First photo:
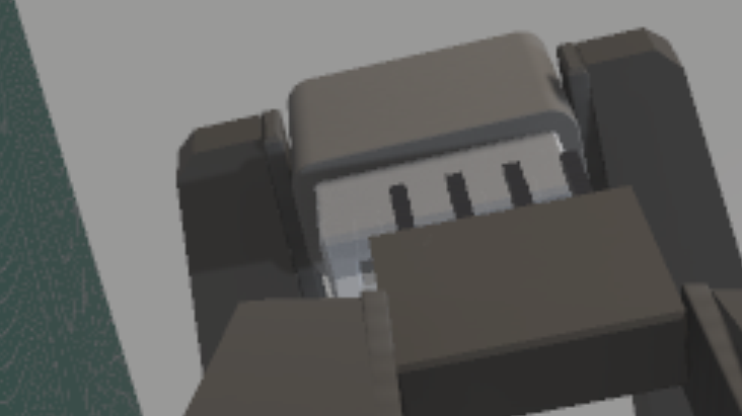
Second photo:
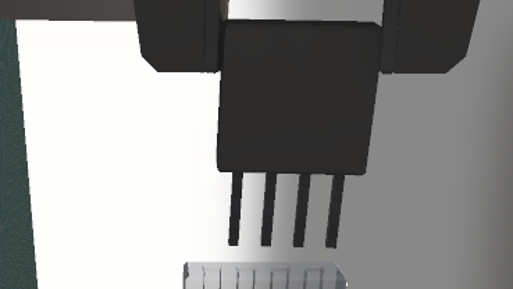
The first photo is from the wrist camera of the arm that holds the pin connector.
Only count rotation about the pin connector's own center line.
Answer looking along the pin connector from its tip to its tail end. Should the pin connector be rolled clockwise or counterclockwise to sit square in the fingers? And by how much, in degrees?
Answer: 10 degrees counterclockwise
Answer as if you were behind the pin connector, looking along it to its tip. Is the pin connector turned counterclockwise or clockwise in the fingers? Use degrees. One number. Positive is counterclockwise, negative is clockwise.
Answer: +10
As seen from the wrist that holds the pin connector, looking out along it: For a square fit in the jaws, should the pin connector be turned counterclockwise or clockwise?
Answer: clockwise
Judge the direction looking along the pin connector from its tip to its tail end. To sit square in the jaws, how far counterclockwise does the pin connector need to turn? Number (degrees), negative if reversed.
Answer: +10
